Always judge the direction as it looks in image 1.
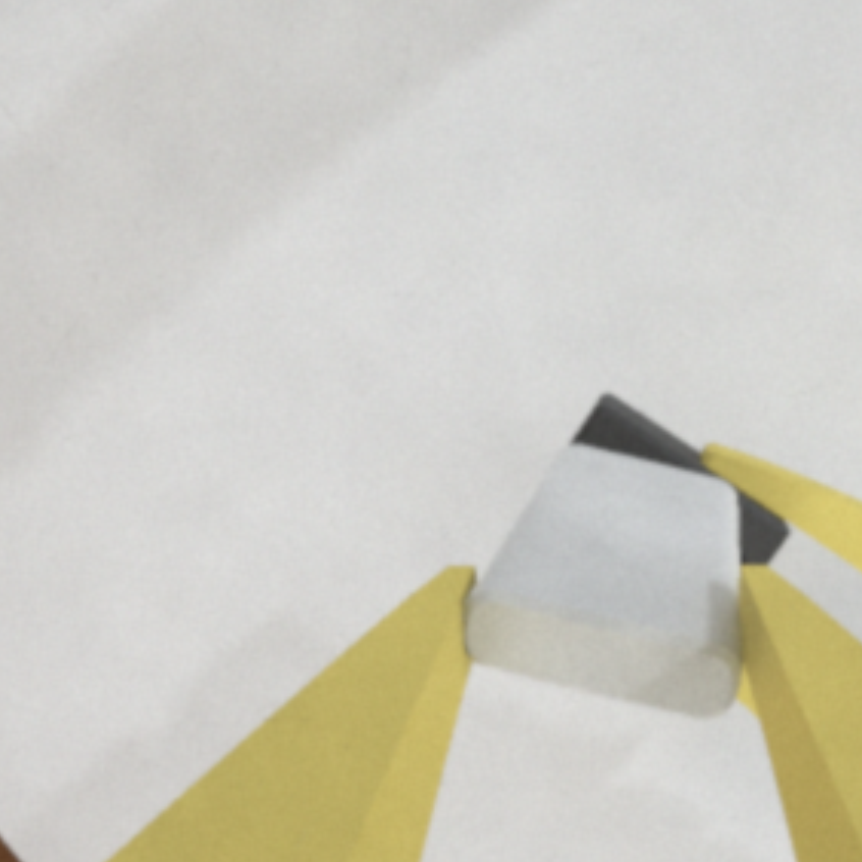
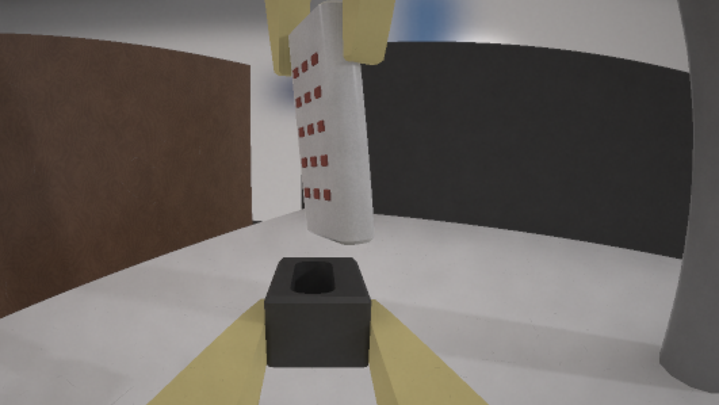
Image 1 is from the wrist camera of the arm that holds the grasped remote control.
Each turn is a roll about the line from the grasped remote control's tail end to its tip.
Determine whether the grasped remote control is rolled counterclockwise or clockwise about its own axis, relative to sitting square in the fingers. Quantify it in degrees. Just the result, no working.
Clockwise, 13°
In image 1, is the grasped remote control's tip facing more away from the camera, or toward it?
Away
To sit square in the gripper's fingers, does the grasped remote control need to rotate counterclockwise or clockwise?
Counterclockwise
